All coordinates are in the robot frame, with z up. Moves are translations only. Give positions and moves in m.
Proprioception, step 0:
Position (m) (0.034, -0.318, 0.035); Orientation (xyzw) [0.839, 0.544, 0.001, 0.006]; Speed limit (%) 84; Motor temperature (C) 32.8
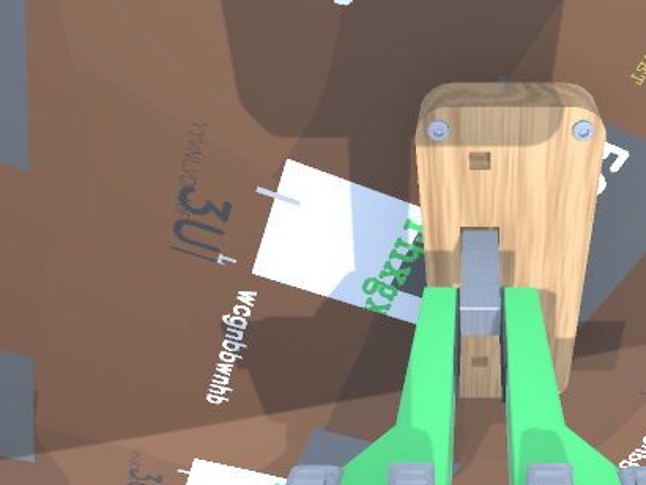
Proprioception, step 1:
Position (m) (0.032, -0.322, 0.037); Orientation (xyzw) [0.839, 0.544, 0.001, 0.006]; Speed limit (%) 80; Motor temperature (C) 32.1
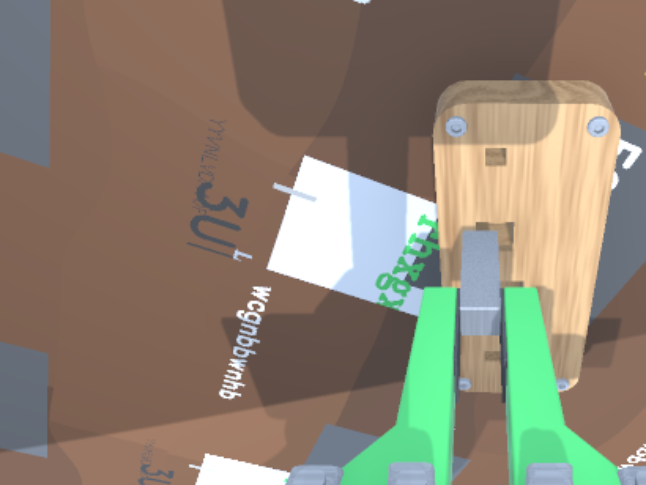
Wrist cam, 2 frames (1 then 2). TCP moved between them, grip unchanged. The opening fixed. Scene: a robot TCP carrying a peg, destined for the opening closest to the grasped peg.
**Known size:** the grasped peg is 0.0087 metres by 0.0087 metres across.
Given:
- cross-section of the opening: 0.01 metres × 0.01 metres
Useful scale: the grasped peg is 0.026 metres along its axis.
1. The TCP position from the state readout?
(0.032, -0.322, 0.037)
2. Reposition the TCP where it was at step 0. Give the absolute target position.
(0.034, -0.318, 0.035)
